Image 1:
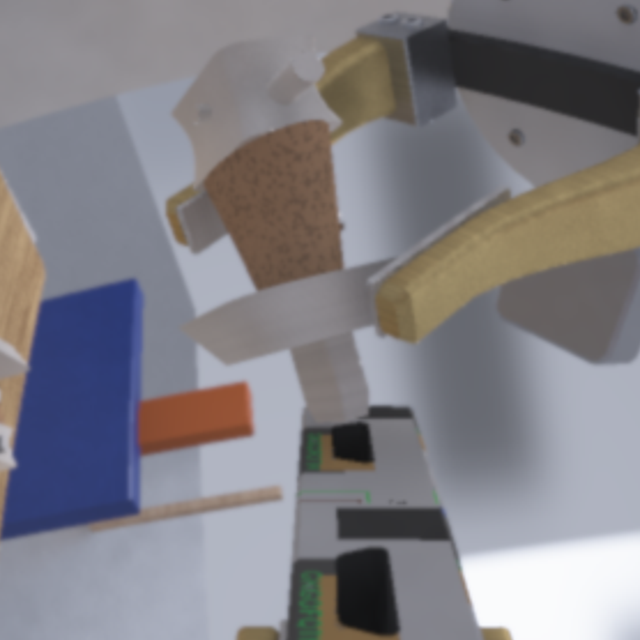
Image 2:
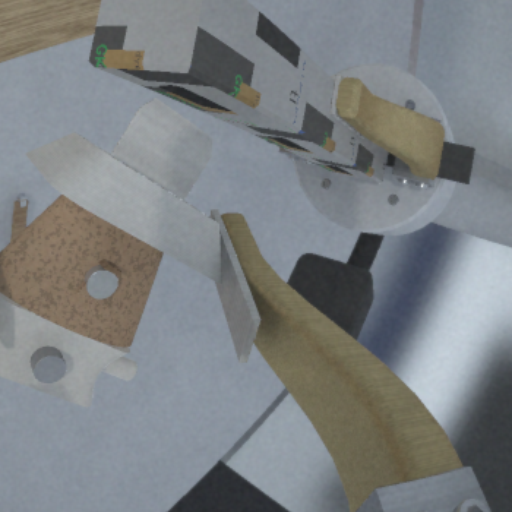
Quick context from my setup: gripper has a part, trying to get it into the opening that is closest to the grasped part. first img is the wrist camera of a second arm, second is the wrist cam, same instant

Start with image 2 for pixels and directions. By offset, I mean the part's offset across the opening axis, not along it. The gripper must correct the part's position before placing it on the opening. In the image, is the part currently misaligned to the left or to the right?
To the left
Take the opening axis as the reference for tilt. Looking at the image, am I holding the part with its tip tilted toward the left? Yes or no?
No
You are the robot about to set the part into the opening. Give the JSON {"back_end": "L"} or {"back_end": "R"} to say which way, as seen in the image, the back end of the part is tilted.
{"back_end": "L"}
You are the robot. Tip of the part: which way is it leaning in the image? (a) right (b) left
a
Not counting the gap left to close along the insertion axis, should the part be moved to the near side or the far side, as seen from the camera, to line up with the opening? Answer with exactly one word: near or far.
near
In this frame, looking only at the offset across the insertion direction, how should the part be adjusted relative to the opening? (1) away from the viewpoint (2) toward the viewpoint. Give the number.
2
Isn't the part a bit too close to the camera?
No
